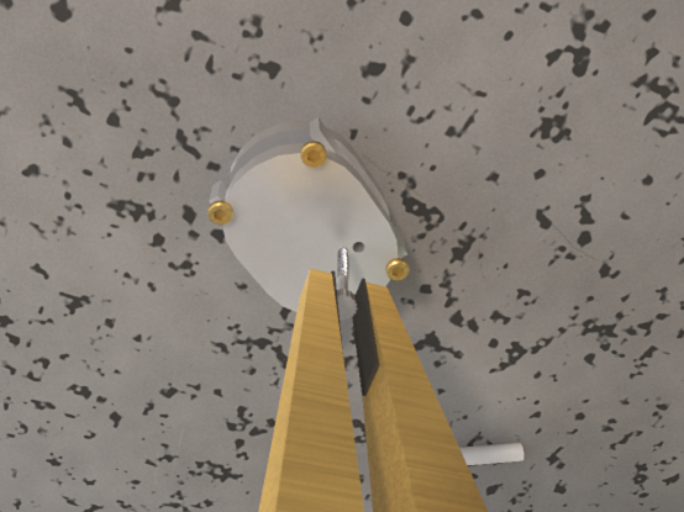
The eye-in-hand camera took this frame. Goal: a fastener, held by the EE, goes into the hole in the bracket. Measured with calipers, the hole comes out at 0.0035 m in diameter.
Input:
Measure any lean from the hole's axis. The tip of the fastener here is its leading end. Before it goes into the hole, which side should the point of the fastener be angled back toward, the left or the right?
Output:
It should be angled back toward the left.
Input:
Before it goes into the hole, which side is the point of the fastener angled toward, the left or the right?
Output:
It's angled toward the right.
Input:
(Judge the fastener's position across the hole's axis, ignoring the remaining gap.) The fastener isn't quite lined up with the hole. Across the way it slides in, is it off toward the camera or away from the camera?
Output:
toward
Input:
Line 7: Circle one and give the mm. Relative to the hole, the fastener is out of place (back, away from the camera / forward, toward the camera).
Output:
Forward, toward the camera, 2.2 mm
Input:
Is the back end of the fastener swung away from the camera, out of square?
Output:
No
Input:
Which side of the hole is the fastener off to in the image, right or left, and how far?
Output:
Left, 4.3 mm
